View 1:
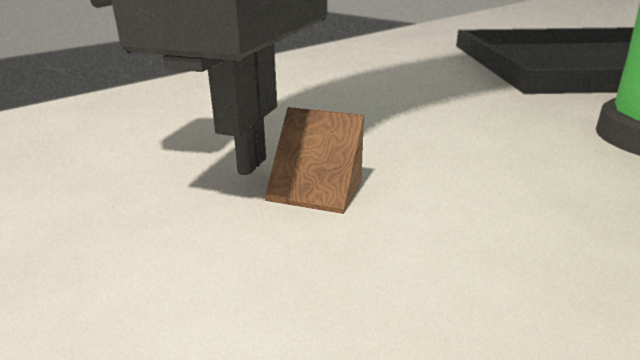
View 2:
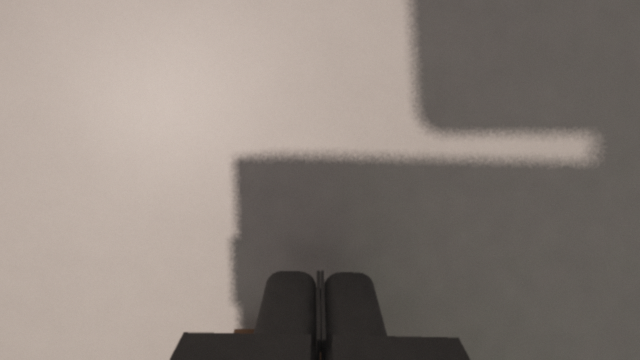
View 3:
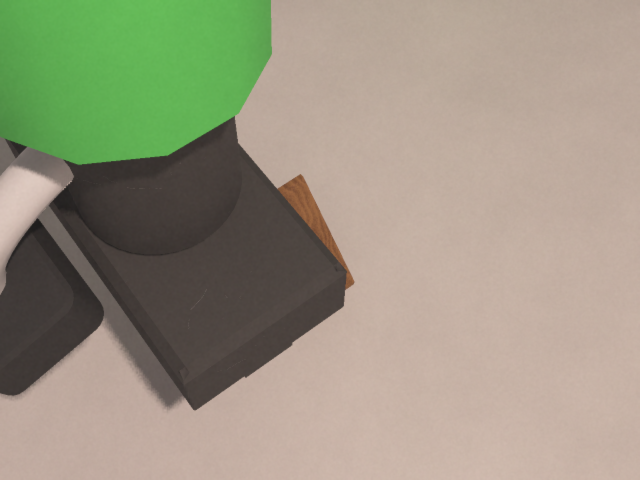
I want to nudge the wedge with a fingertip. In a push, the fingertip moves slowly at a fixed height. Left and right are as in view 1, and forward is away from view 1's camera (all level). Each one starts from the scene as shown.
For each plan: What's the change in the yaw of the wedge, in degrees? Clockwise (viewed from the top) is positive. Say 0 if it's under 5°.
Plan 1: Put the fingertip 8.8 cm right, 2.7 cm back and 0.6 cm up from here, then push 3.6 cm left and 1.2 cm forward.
0
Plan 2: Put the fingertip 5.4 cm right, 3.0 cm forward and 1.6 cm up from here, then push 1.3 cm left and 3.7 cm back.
0
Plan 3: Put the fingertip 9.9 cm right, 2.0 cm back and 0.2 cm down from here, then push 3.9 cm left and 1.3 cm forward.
-6
